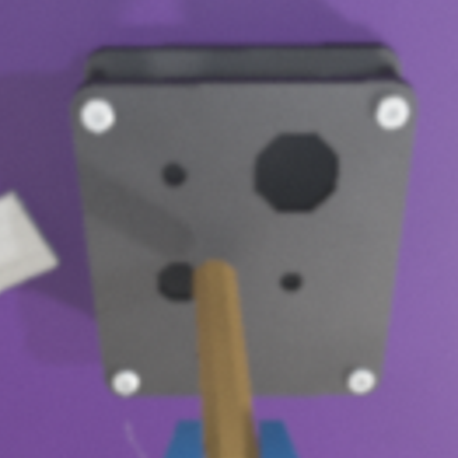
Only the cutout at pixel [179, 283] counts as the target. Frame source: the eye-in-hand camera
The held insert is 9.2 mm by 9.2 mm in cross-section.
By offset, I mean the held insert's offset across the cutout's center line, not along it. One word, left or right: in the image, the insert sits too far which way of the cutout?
right
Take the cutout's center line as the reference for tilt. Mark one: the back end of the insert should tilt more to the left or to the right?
left
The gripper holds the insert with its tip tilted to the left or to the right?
The tip is tilted to the left.
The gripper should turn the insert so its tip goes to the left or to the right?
So the tip goes to the right.
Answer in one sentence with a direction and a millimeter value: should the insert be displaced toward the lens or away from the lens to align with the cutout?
It should be displaced 5.8 mm away from the lens.
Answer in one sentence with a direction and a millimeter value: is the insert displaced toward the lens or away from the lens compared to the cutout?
It is displaced 5.8 mm toward the lens.
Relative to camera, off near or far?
Near
